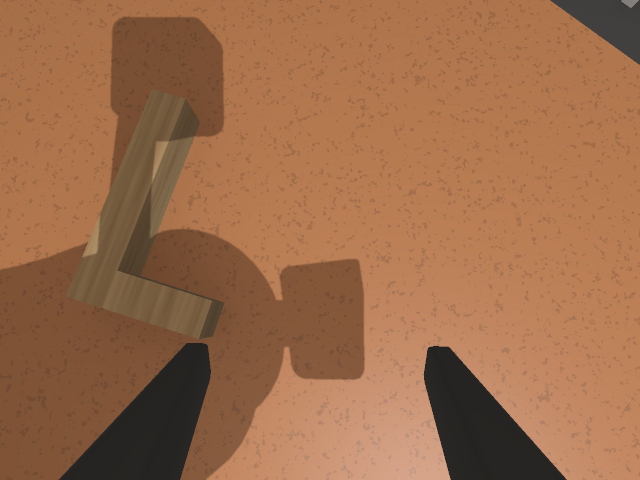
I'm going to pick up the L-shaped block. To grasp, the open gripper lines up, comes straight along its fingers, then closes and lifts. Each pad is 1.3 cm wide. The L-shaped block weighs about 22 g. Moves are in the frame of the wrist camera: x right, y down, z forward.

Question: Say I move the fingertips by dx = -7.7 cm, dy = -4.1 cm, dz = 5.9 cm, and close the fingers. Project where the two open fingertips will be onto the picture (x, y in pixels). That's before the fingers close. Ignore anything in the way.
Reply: (60, 217) and (201, 219)

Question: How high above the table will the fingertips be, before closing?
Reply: 0.7 cm

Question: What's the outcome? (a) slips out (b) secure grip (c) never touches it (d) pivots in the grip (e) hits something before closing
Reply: b

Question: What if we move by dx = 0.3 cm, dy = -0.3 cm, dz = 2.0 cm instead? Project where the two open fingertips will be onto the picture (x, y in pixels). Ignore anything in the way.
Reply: (236, 330) and (420, 332)

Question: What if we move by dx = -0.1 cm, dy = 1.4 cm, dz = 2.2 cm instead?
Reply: (223, 384) and (404, 386)

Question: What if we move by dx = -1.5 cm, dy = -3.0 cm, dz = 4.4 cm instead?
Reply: (200, 245) and (355, 247)

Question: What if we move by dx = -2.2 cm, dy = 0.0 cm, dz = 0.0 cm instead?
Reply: (125, 359) and (341, 361)

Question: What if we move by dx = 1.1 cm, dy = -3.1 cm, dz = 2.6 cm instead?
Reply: (263, 242) and (437, 245)

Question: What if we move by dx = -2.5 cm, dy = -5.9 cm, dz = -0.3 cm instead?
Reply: (113, 138) and (334, 141)

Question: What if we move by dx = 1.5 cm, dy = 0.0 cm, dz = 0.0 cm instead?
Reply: (265, 359) and (481, 361)
